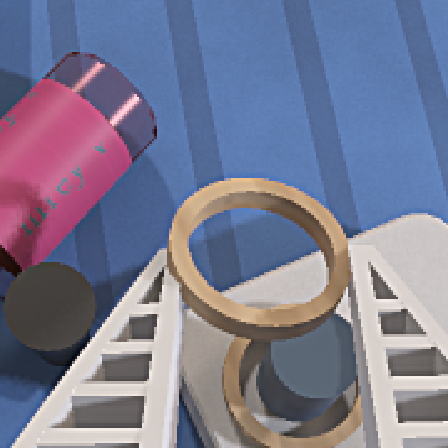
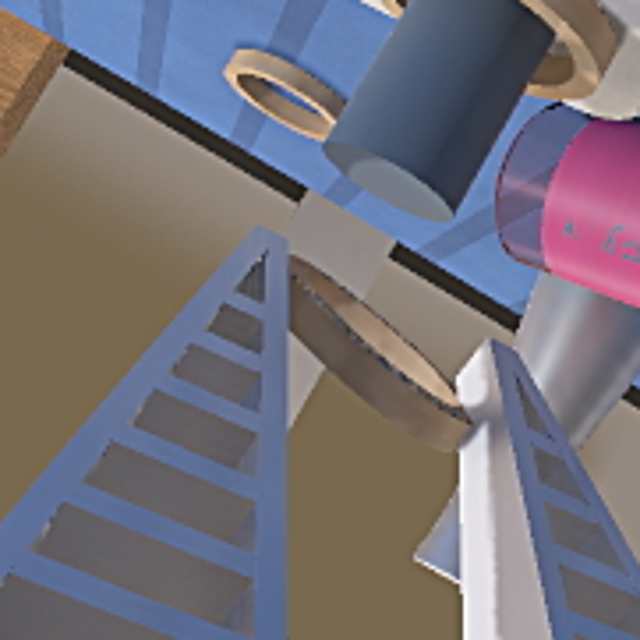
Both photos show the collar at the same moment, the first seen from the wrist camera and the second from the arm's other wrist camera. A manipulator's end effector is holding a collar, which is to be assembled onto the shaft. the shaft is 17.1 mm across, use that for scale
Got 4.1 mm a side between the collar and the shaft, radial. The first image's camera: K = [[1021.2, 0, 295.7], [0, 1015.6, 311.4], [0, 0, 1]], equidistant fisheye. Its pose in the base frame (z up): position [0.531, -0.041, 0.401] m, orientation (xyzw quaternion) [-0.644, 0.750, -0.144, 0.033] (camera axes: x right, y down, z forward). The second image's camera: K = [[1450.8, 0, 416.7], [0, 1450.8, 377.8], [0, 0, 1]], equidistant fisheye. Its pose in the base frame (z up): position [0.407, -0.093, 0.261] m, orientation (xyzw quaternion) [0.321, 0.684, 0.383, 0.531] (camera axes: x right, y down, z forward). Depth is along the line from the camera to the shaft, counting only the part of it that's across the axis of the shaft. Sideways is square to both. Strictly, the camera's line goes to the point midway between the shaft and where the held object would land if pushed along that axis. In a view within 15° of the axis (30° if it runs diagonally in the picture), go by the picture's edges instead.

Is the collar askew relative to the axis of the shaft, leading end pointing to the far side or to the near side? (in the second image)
Near side
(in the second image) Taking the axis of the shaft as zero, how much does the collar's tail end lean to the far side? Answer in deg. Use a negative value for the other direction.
16.6
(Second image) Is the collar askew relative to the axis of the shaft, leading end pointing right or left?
Right
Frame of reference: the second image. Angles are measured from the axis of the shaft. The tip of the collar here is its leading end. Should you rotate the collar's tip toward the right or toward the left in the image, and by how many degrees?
Toward the left, 11.4°
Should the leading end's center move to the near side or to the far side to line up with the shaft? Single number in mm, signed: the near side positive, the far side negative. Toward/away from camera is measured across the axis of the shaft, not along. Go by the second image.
15.5
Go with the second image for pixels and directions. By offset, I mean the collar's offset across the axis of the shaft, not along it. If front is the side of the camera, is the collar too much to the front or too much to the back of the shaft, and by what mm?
Too much to the back, 15.5 mm.
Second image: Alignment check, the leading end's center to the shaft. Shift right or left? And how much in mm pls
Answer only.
Left, 8.5 mm
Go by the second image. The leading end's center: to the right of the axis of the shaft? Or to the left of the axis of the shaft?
Right
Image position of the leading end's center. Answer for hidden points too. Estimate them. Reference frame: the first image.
(256, 264)
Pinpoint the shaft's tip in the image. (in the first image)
(317, 353)
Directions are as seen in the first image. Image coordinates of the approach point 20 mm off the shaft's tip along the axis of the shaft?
(336, 326)
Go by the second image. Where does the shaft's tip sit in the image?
(386, 182)
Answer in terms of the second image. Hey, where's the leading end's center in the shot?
(381, 336)
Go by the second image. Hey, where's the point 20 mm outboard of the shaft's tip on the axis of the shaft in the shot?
(299, 333)
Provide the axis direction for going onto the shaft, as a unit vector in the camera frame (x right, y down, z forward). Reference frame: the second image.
[0.48, -0.86, 0.14]
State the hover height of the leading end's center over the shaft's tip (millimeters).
13.3 mm
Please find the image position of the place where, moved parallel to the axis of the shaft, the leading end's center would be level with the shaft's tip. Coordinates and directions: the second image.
(433, 244)
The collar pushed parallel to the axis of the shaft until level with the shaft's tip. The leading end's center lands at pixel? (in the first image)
(249, 286)
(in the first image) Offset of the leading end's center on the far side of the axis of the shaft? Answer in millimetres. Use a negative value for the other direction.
5.8
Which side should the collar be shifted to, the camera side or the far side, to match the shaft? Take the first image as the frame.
The camera side, 5.8 mm.
